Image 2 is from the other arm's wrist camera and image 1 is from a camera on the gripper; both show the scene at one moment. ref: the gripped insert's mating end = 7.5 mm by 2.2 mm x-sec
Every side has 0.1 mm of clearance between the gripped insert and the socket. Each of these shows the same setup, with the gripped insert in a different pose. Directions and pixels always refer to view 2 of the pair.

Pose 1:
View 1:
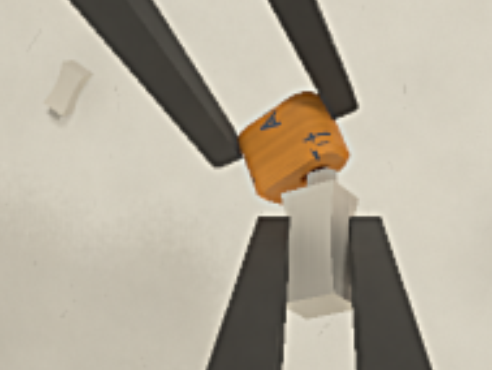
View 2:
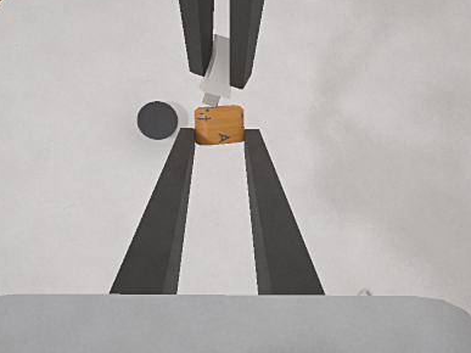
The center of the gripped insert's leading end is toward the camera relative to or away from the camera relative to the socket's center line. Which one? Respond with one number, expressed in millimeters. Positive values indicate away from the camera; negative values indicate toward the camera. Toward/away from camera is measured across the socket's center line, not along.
-1
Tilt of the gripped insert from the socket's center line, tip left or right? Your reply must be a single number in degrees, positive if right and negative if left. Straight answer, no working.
-19.4

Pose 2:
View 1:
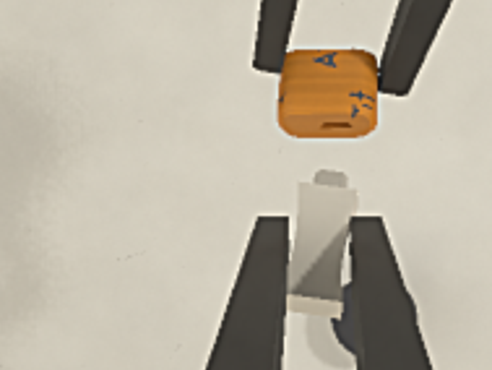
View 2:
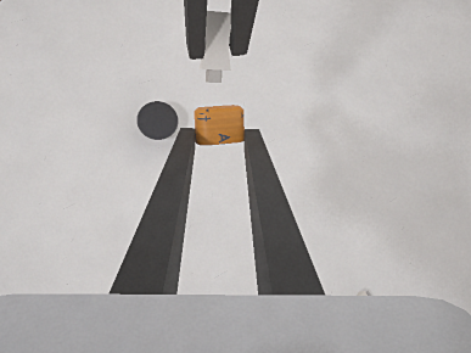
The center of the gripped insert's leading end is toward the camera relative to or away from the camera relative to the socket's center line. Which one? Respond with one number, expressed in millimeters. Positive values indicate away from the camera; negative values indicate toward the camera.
2
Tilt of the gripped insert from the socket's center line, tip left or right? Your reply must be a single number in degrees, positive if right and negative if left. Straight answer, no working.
-5.9

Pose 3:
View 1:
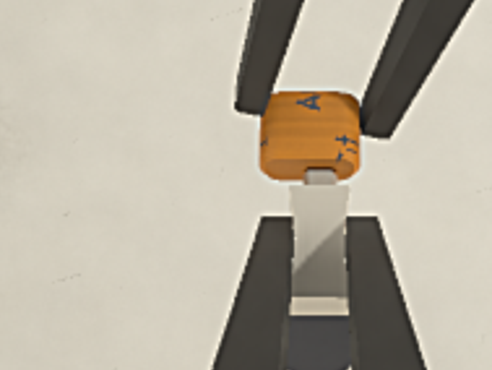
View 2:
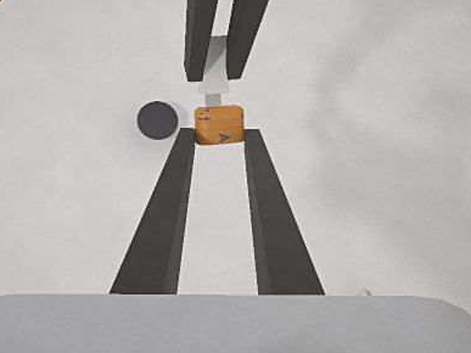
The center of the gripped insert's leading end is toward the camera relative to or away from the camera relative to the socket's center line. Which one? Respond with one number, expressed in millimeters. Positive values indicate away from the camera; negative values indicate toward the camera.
0
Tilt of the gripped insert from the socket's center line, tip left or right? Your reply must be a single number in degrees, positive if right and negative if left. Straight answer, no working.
0.0

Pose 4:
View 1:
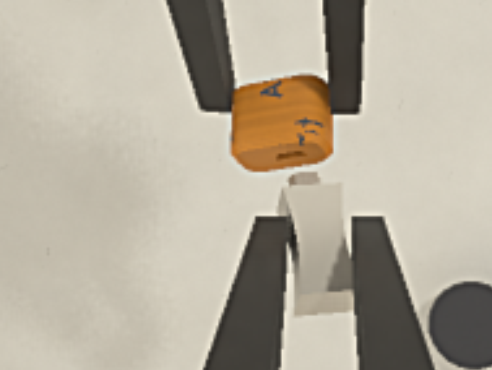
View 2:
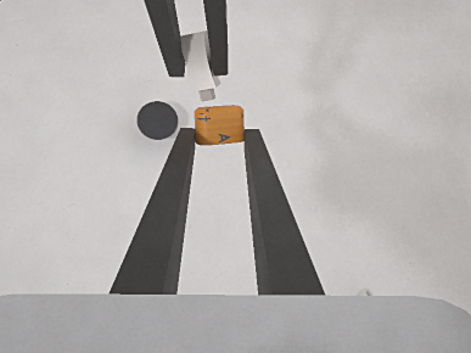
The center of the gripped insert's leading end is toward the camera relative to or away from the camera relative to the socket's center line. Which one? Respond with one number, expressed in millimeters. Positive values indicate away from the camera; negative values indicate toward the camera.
4
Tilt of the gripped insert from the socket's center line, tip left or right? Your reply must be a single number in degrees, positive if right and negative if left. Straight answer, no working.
9.6
